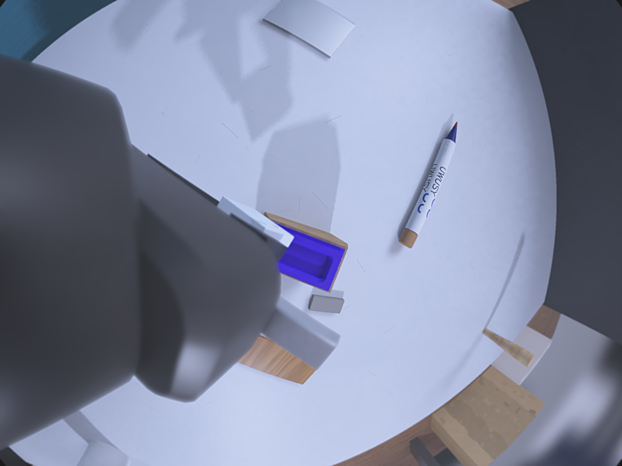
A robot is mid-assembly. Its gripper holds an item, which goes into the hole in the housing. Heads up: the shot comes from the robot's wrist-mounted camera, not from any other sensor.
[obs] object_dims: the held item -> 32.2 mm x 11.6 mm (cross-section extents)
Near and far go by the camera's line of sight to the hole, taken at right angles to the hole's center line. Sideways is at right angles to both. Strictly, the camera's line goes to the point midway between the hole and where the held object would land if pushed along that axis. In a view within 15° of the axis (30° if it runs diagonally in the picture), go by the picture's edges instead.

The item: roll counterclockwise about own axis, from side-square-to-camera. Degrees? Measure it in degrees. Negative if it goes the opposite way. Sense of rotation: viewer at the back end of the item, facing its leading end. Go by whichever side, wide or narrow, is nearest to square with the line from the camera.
-17
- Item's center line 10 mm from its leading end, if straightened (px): (261, 231)
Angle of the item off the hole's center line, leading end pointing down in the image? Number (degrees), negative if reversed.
16
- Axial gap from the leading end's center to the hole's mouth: 5.3 mm
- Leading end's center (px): (267, 230)
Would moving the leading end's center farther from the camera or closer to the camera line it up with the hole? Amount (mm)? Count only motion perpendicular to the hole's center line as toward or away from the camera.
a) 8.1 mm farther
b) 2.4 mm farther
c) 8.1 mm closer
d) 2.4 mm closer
c
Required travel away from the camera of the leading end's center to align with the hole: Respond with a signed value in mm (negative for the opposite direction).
-8.1
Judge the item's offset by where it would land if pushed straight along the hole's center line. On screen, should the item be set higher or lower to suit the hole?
lower
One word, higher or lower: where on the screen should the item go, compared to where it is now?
lower
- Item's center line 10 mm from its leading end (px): (257, 227)
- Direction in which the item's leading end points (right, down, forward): [0.37, 0.15, 0.92]
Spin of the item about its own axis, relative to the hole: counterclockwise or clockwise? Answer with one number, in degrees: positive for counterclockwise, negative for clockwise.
-11
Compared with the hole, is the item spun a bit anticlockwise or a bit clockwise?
clockwise
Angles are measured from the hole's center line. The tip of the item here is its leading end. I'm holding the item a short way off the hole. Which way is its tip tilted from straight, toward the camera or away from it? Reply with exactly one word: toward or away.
toward
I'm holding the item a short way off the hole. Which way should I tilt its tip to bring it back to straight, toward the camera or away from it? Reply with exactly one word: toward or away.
away
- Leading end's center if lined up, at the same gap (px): (295, 259)
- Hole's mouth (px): (297, 257)
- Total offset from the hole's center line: 22.0 mm
